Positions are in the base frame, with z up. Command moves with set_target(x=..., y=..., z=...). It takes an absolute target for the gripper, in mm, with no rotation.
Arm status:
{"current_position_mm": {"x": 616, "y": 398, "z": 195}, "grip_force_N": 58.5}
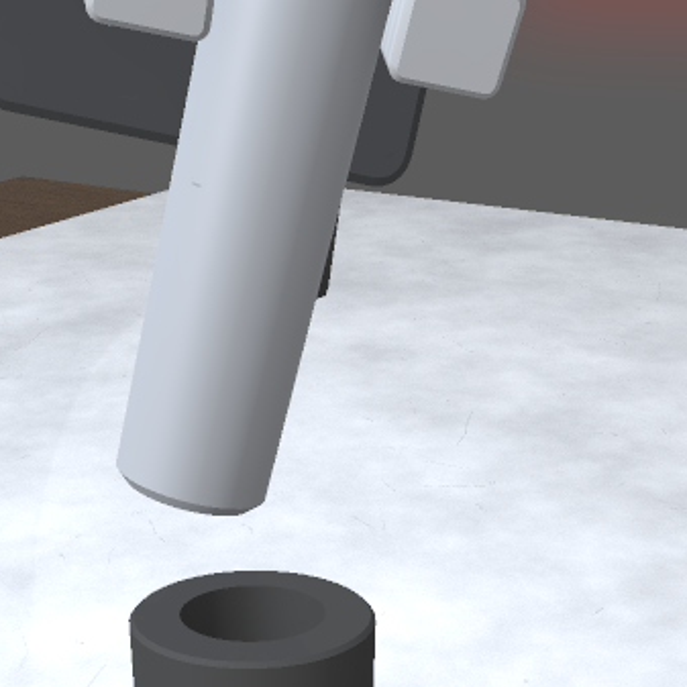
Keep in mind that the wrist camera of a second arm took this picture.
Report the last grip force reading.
58.5 N
